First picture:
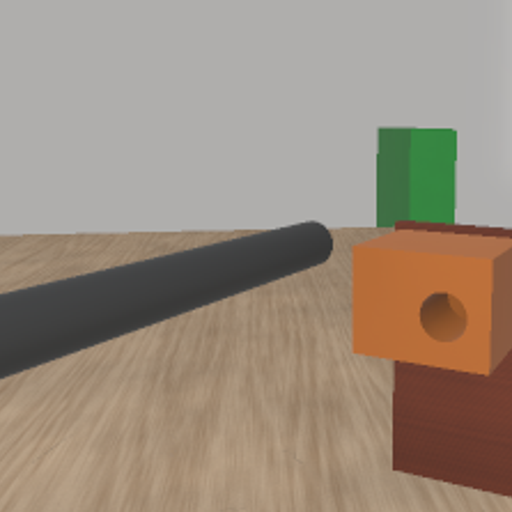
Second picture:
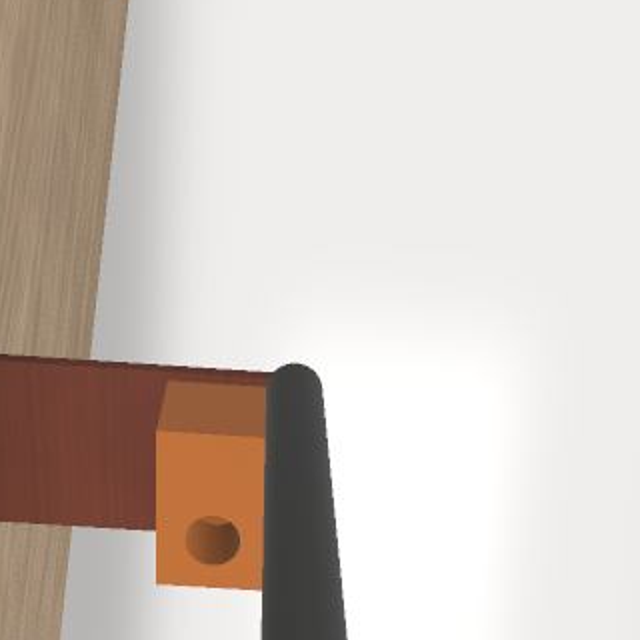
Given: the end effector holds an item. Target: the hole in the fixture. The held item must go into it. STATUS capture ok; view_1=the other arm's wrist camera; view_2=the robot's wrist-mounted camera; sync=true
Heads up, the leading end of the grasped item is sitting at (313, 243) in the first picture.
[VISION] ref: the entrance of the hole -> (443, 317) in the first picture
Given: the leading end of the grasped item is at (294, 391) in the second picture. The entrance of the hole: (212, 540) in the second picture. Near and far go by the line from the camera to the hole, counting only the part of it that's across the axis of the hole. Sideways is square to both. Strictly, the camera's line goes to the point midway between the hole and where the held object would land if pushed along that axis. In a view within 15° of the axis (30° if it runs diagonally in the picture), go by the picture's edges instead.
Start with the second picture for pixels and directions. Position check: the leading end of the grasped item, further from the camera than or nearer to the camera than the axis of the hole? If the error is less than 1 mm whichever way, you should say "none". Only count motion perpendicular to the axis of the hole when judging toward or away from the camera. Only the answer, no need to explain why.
Nearer
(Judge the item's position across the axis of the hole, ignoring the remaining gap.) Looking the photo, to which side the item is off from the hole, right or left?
Right
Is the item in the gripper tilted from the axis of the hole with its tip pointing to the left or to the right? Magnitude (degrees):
0°
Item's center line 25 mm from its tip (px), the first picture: (256, 260)
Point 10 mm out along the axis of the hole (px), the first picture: (428, 328)
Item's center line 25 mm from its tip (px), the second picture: (296, 436)
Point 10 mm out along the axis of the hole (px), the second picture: (210, 561)
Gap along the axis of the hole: 1.1 mm
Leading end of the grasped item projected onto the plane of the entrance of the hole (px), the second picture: (294, 389)
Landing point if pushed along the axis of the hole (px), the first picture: (315, 242)
